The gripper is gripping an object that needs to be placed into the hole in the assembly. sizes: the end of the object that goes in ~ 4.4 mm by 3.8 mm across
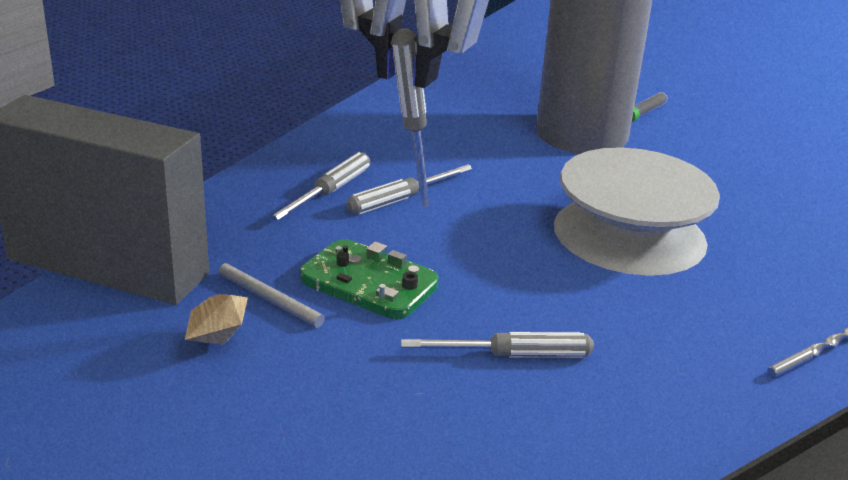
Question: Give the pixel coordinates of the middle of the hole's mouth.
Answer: (410, 276)
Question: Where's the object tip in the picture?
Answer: (425, 205)
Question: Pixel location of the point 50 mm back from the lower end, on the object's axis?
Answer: (415, 123)
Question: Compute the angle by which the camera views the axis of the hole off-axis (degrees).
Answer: 56.5°
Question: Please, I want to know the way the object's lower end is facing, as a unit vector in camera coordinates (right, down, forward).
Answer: [0.11, 0.82, 0.56]
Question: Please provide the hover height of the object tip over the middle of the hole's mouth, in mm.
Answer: 42 mm
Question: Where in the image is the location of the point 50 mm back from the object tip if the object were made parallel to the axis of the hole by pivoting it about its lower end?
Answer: (431, 120)
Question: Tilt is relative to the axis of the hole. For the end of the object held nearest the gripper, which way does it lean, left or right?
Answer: left
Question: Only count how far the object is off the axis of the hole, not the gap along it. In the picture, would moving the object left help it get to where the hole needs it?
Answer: Yes
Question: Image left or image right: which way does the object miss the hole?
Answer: Image right
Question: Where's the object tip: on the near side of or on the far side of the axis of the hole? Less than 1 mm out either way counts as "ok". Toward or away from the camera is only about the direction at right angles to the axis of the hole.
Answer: Far side
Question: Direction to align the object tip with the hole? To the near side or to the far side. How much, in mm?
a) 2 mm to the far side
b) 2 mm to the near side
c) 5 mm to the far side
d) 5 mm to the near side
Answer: d
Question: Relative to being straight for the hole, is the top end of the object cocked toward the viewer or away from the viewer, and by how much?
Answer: Toward the viewer, 3.4°
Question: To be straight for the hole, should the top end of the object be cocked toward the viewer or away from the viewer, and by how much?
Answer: Away from the viewer, 3.4°
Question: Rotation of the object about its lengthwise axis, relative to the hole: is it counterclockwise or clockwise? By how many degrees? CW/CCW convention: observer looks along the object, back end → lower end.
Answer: Can't tell exactly from this view: probably between 37.0° clockwise and 16.0° counterclockwise. I'd look again from closer, or from another side.
